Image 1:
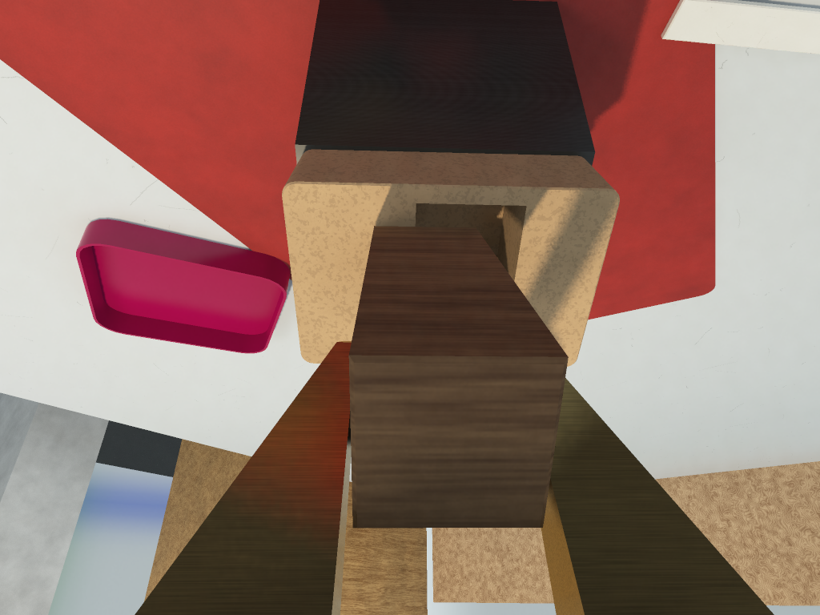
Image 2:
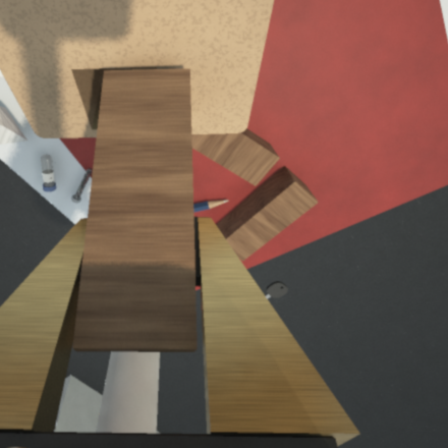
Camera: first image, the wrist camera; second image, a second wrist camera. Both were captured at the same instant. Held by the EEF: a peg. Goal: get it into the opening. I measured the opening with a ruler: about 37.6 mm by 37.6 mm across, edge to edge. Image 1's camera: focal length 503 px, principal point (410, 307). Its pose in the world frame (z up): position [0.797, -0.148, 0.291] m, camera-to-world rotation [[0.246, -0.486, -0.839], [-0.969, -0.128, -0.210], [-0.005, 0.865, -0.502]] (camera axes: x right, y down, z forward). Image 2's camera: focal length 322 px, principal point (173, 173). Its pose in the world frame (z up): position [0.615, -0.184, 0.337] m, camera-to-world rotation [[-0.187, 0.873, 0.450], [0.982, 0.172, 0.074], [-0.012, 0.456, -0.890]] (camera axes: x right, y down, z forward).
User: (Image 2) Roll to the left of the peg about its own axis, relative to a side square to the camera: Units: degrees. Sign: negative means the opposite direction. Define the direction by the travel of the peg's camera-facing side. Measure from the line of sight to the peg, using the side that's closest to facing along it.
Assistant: 6.9
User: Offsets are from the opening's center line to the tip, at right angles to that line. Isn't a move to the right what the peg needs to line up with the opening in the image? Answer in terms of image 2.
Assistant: No
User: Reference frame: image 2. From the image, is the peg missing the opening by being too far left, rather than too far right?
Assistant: No
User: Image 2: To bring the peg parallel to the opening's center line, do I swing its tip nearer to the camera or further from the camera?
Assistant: Further
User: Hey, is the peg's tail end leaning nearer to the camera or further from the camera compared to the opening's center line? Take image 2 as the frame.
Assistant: Further
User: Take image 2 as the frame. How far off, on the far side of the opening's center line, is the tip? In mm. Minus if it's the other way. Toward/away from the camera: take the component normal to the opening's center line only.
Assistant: -9.6
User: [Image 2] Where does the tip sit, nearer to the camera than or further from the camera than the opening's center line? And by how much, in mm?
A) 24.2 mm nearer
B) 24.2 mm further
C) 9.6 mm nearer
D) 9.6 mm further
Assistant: C
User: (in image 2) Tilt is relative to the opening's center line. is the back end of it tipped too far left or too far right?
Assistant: right
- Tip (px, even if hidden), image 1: (423, 274)
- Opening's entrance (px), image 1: (466, 254)
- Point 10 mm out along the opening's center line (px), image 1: (469, 267)
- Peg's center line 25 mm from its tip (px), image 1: (427, 298)
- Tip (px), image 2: (151, 94)
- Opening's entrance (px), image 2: (121, 101)
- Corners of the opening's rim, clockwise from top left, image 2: (71, 69), (156, 66), (162, 127), (91, 129)
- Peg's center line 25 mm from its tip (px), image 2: (149, 142)
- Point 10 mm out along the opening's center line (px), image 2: (119, 115)
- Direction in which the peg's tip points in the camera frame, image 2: [0.00, -0.91, 0.40]
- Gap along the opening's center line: 4.1 mm
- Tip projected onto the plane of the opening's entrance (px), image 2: (151, 89)
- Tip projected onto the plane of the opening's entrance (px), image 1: (423, 269)
